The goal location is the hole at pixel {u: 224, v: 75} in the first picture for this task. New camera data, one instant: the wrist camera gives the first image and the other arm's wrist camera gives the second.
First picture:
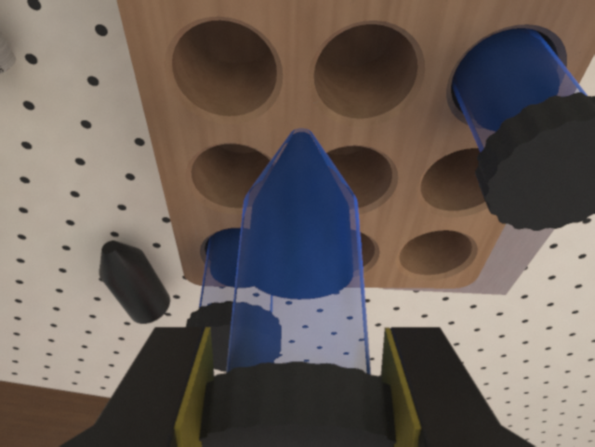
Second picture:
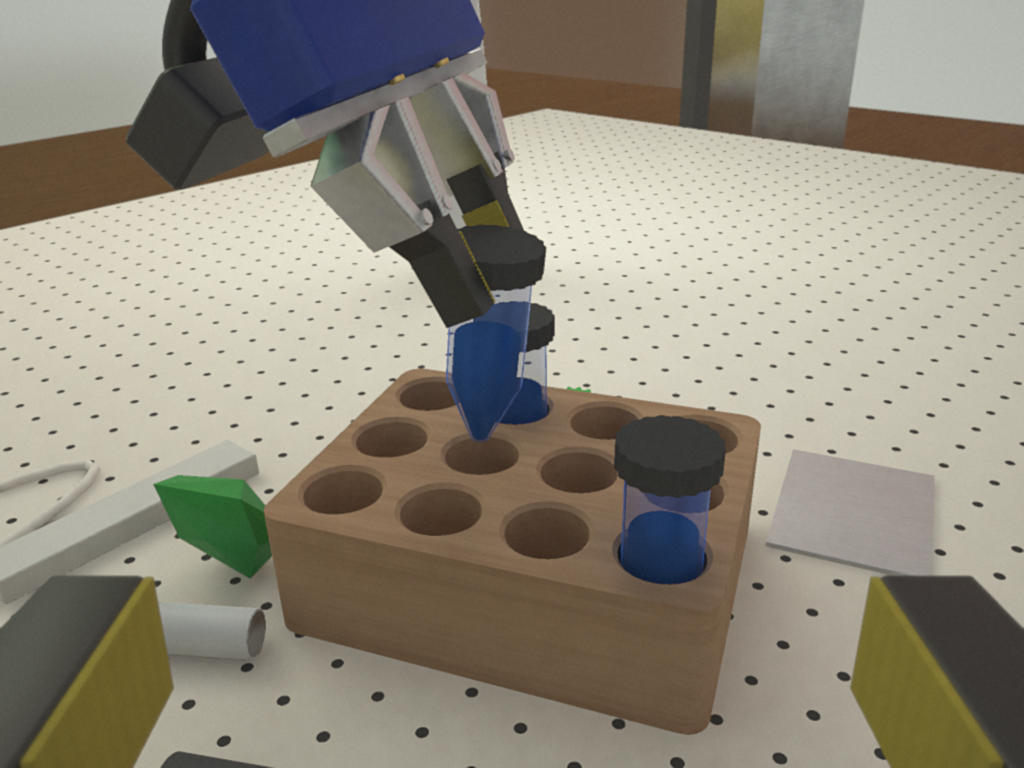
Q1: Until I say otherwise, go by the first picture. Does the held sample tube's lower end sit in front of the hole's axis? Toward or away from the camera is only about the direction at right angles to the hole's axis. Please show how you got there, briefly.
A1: The first picture: tip at (301, 137), hole at (224, 75)
The second picture: tip at (479, 437), hole at (440, 507)
Let g be the gap along the axis, d the offset away from the first picture's camera, and s the offset to the right in the first picture
s ≈ 22.2 mm
In the first picture it looks 11.0 mm out along the axis: 0.51 g + 0.85 d - 0.13 s = 11.0
In the second picture it looks 24.5 mm out along the axis: 0.82 g - 0.3 d + 0.49 s = 24.5
Solving: g = 18.5 mm, d = 5.2 mm
So: no

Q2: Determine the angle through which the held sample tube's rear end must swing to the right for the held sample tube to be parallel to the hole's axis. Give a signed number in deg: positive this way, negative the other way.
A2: 1

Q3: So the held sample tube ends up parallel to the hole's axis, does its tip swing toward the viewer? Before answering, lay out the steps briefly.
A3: If it were straight, the held sample tube would be seen about 37° from end-on
It's seen about 44° from end-on
Its rear end leans 44 - 37 = 7° away from the viewer, so its tip points toward the viewer
So: no

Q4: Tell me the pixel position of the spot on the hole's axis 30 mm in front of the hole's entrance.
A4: (212, 140)

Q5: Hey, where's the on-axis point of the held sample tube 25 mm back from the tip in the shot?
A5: (300, 211)

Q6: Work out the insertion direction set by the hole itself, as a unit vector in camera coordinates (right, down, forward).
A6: [-0.01, -0.73, 0.68]

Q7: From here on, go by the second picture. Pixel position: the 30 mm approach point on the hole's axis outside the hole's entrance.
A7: (435, 436)

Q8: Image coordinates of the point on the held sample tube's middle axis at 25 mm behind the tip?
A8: (484, 379)

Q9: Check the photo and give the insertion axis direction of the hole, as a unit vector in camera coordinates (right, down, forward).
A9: [0.02, 0.89, 0.46]

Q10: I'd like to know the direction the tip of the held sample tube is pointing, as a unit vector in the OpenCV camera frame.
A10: [-0.08, 0.86, 0.51]

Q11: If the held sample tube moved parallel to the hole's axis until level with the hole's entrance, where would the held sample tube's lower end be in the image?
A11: (481, 479)

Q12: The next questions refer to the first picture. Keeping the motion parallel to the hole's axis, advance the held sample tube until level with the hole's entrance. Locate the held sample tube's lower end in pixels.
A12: (300, 99)
